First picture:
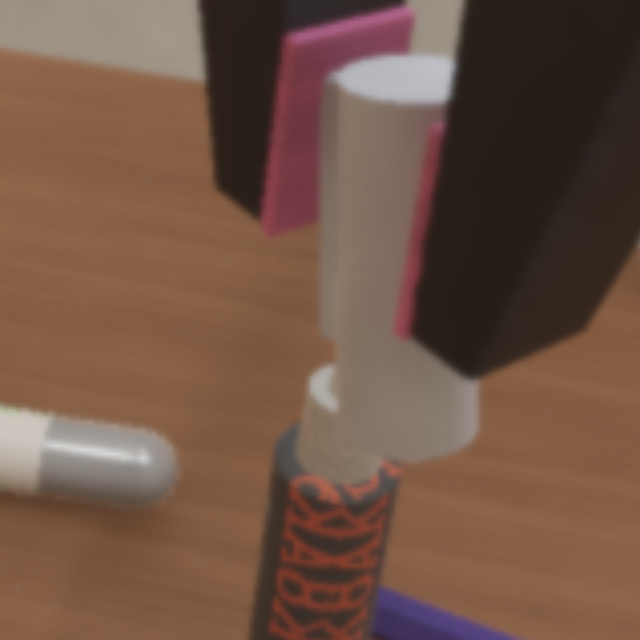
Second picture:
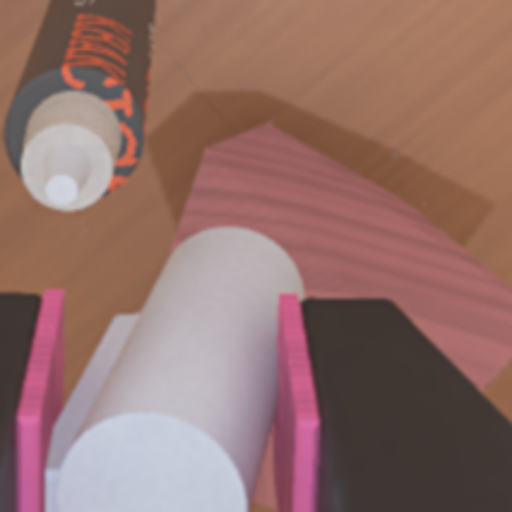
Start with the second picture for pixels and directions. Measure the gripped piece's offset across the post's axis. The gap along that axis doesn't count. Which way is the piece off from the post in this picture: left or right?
right

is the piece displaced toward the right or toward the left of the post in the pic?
toward the right

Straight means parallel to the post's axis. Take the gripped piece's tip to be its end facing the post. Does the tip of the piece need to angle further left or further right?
Further left

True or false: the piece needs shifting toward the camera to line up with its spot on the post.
True
